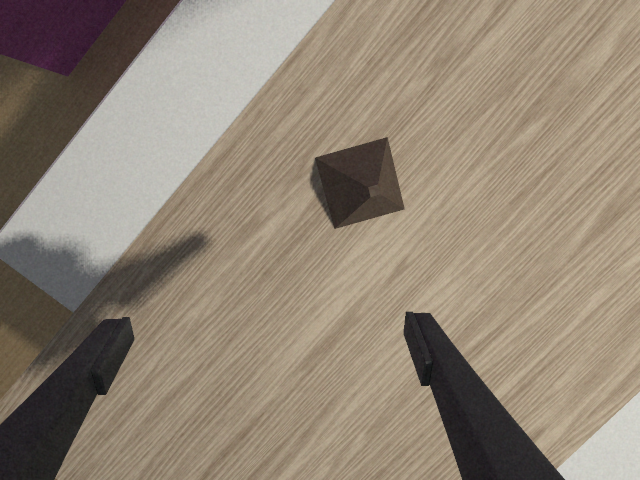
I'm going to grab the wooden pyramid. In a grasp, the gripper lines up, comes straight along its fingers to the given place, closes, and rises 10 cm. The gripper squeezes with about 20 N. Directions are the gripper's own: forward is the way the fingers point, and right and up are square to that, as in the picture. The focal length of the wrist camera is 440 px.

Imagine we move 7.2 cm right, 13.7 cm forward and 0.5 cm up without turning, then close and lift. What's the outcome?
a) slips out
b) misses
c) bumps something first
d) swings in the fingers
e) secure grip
e

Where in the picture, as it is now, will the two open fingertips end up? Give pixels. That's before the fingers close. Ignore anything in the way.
(327, 179) and (471, 178)

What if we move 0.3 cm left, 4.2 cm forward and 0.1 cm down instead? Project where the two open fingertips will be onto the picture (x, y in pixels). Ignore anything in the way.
(159, 265) and (374, 262)

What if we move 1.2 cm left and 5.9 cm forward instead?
(150, 245) and (350, 243)

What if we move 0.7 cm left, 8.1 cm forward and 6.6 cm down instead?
(190, 334) and (350, 330)

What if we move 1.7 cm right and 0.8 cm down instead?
(190, 345) and (451, 339)
